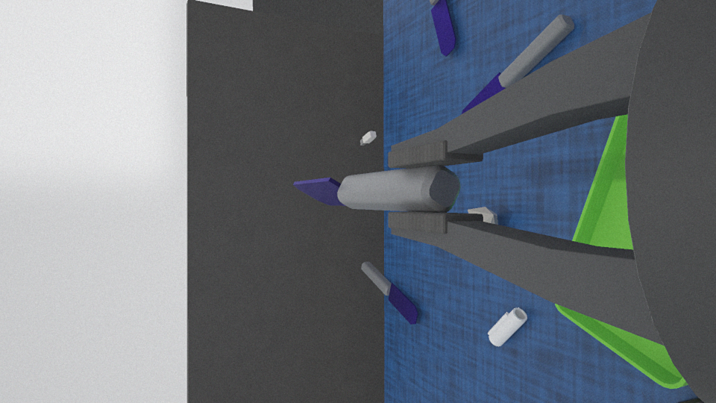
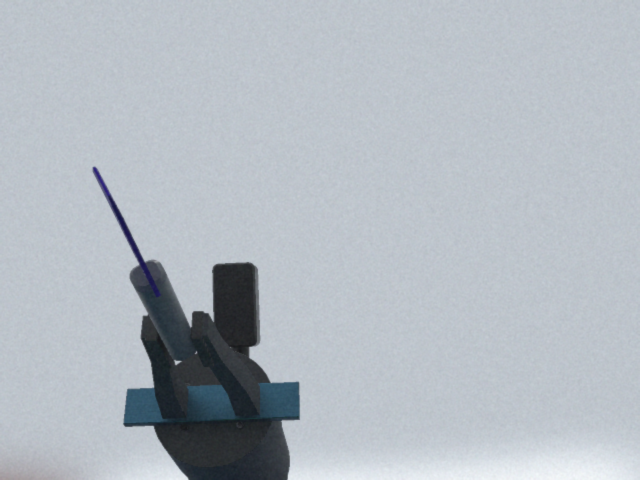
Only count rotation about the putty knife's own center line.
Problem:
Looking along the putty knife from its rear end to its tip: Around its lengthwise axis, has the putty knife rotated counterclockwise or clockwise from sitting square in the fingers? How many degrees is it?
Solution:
28° clockwise
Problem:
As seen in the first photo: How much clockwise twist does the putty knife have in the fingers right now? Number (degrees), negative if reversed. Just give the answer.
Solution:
28
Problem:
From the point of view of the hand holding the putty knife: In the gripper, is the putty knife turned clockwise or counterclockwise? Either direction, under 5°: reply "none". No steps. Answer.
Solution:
Clockwise
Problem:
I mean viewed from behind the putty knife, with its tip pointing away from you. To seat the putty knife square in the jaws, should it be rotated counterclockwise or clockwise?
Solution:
Counterclockwise
